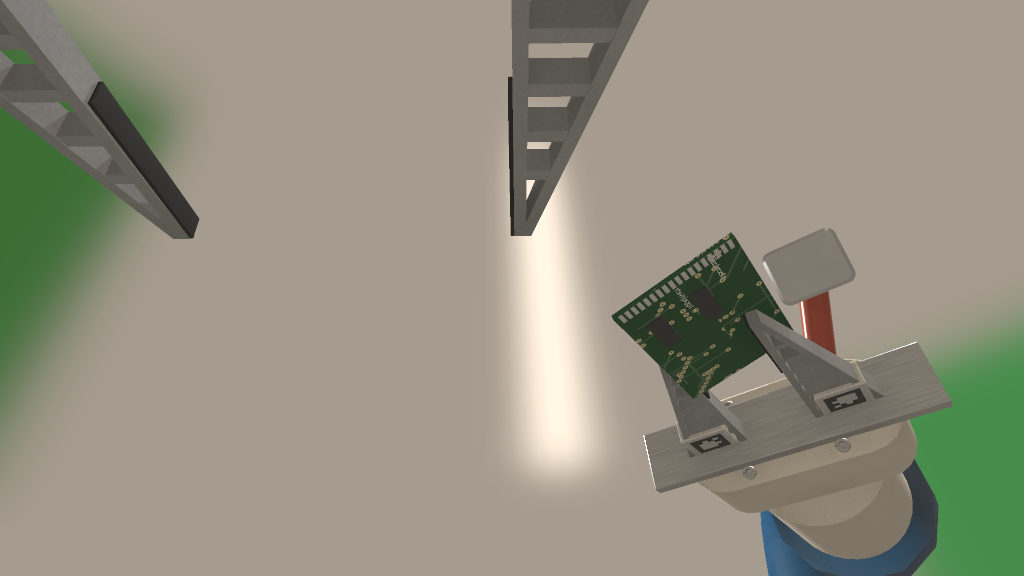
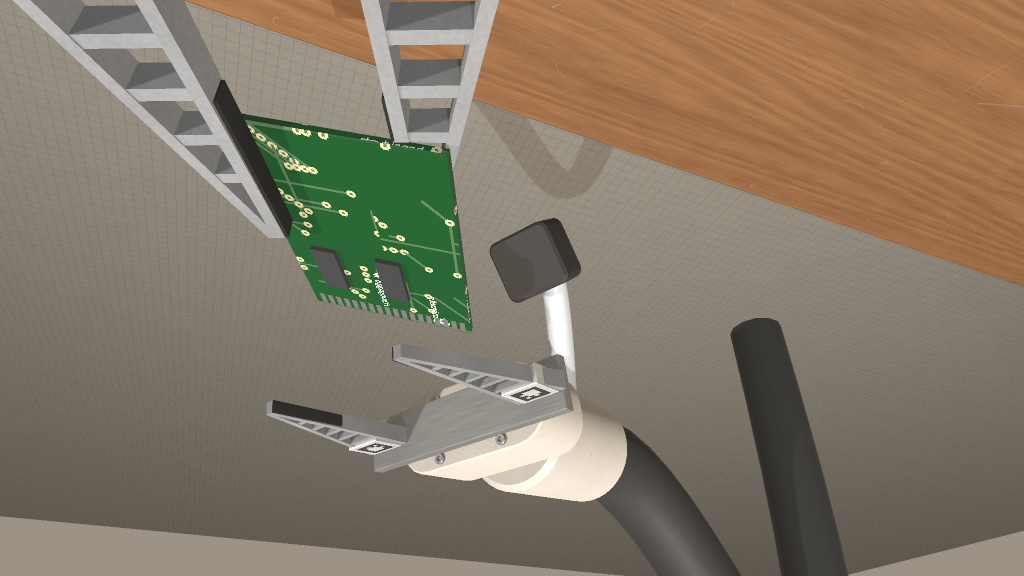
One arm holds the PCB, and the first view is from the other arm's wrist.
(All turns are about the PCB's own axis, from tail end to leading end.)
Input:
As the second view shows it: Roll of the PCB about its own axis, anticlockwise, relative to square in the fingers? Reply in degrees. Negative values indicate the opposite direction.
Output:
-14
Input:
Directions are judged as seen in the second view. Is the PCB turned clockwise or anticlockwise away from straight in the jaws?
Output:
Clockwise
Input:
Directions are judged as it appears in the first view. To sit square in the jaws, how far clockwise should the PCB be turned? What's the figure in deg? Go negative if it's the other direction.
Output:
14
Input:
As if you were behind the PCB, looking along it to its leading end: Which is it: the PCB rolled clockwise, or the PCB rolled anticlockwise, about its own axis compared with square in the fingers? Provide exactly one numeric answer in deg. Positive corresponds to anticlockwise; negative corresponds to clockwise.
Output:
-14
